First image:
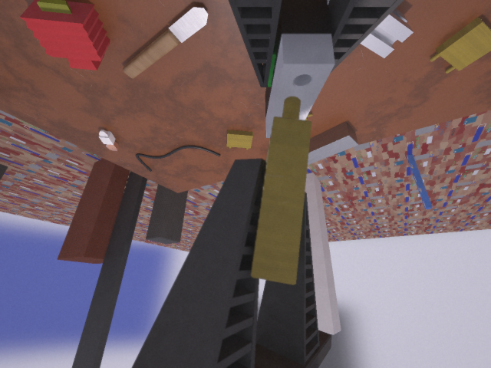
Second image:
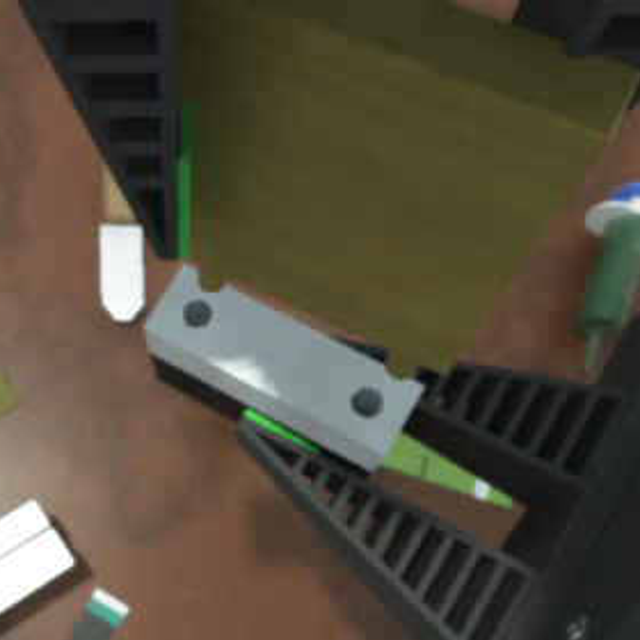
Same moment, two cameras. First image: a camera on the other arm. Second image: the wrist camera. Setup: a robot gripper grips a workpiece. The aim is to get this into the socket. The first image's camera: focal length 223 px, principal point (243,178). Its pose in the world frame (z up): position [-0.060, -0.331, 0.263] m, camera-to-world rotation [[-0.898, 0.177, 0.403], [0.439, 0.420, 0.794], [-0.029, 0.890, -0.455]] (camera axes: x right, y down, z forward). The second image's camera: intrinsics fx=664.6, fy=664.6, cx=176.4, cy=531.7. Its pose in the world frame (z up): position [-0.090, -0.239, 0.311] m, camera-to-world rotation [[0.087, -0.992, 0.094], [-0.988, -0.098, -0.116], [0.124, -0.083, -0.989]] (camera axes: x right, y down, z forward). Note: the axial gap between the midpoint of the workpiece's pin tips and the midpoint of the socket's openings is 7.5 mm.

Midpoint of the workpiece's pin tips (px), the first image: (284,127)
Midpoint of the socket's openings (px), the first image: (291,111)
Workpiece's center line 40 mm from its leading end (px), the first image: (270,239)
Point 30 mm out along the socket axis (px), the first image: (295,188)
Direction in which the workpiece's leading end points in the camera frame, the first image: [0.16, -0.96, 0.23]
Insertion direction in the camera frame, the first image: [0.00, -0.97, 0.25]
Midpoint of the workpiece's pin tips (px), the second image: (302,325)
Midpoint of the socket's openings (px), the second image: (280,355)
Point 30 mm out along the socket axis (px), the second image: (296,256)
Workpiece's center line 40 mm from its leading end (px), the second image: (368,96)
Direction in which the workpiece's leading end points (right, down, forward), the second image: [0.01, 0.31, 0.95]
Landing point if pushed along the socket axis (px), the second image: (298,345)
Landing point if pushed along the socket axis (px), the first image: (283,108)
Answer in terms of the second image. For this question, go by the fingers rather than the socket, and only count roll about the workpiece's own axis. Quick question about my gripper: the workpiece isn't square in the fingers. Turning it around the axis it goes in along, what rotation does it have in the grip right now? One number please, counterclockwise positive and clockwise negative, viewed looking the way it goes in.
-30°
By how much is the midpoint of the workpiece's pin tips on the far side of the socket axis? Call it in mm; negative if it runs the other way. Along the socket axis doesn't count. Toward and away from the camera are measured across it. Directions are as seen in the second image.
2.4
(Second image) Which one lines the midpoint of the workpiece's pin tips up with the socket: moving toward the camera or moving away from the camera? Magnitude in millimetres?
Toward, 2.4 mm
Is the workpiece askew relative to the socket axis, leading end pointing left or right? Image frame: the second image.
Left
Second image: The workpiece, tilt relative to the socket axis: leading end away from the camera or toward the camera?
Toward
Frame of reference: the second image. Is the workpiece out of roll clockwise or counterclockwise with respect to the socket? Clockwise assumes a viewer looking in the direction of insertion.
Counterclockwise
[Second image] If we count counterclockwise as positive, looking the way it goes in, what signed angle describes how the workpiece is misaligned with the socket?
2°
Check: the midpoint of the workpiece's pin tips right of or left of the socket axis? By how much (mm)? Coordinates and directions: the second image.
Right, 2.7 mm
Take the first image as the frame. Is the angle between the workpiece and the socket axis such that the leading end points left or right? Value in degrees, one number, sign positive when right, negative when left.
9
